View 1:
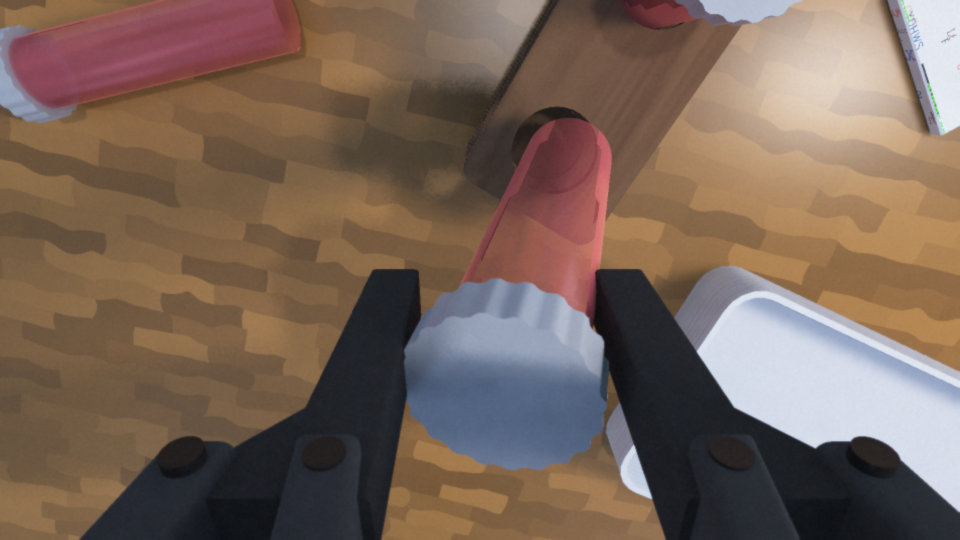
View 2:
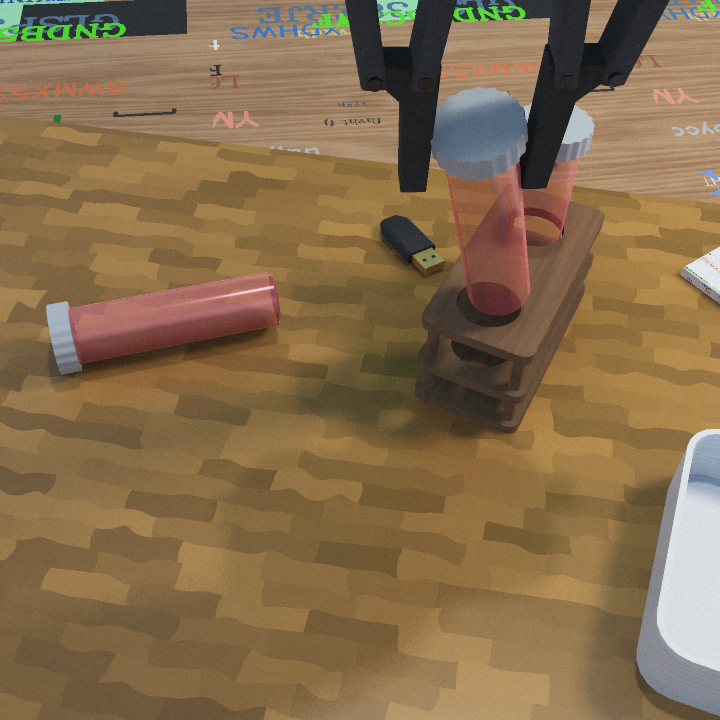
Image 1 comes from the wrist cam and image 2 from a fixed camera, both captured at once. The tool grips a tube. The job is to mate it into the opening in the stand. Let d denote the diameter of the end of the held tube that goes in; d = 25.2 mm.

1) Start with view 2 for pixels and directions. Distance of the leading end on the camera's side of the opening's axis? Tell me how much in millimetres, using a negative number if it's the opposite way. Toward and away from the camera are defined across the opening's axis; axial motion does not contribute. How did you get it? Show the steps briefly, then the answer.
Leading end at [499, 290], opening at [488, 303]
Gap along the axis ≈ 8.5 mm
Pushed straight in, it lands at [496, 305]
Its miss has a component of 0.1 px towards the camera
Scale that way ≈ 1.67 px/mm
Offset = 0.1 / 1.67 = 0.1 mm
So: 0.1

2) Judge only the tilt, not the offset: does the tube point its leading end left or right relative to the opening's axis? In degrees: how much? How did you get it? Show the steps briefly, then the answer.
Leading end at [499, 290]
50 mm back along its center line: [489, 217]
If it were straight, that would be at [516, 192]
The difference has a component of 22.7 px left
At about 2.75 px/mm, that's 22.7 / 2.75 = 8.3 mm
Its tail end leans asin(8.3 / 50) = 10° that way, so its leading end points right
So: right, 10°

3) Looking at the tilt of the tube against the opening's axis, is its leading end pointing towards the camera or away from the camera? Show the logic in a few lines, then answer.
Leading end at [499, 290]
50 mm back along its center line: [489, 217]
If it were straight, that would be at [516, 192]
The difference has a component of 23.1 px towards the camera
At about 1.71 px/mm, that's 23.1 / 1.71 = 13.5 mm
Its tail end leans asin(13.5 / 50) = 16° that way, so its leading end points away from the camera
So: away
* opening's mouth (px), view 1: [554, 151]
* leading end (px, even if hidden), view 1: [568, 158]
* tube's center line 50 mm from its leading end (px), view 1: [544, 239]
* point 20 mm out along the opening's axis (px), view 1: [563, 161]
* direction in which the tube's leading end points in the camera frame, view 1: [0.24, -0.52, 0.82]
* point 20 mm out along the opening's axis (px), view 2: [495, 268]
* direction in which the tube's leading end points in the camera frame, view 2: [0.20, 0.47, 0.86]
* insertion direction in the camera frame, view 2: [-0.02, 0.67, 0.74]
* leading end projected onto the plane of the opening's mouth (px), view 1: [564, 154]

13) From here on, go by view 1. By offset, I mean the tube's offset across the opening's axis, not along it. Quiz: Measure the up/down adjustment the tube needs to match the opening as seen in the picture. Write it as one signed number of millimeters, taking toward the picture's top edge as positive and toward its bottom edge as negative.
+1.0 mm

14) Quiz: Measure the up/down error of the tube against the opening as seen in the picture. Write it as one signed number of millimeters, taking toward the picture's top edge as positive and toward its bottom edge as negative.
-1.0 mm

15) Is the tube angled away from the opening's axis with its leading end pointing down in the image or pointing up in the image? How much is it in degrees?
up, 12°

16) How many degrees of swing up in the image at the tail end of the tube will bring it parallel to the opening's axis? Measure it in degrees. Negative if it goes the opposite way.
12

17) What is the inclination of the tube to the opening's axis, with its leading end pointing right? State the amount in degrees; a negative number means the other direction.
14

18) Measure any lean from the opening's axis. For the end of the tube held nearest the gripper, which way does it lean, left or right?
left
